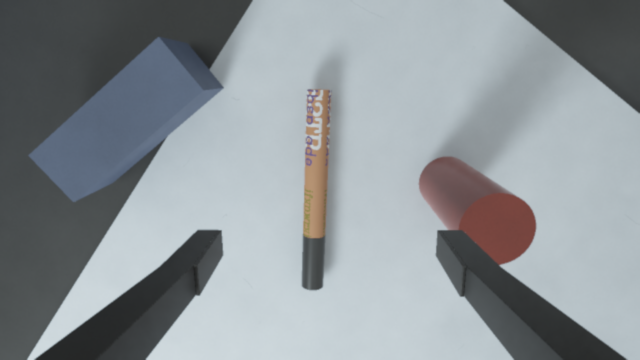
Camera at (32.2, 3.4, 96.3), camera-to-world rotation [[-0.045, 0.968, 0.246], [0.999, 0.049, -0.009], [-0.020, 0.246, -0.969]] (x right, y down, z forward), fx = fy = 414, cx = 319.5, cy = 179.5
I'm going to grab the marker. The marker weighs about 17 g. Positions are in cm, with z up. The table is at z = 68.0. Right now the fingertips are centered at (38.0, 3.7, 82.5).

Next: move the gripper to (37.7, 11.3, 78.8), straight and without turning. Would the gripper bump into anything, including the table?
No.

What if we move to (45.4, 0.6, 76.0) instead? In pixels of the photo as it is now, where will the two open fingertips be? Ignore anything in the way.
(197, 318) and (334, 319)

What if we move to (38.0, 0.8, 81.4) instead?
(153, 226) and (350, 227)

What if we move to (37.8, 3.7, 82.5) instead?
(222, 237) and (436, 238)

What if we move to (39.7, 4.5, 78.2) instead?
(263, 241) and (426, 241)
